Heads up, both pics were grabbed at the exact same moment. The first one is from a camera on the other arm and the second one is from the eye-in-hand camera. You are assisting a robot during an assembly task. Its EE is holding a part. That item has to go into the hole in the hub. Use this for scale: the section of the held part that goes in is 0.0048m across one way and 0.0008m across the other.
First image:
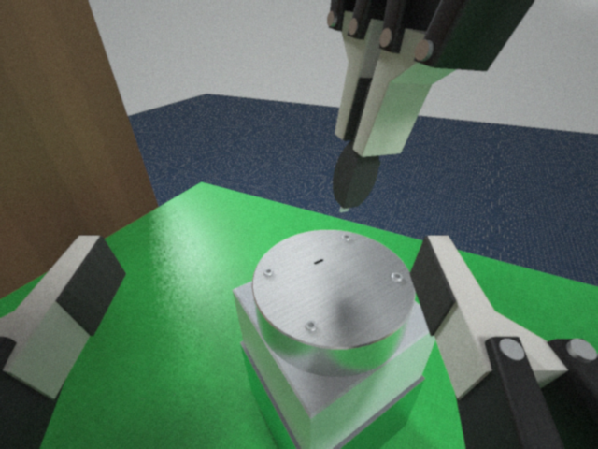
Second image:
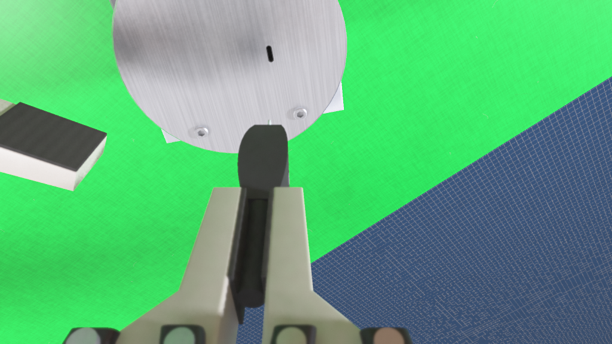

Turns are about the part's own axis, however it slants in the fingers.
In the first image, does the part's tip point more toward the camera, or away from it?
Away
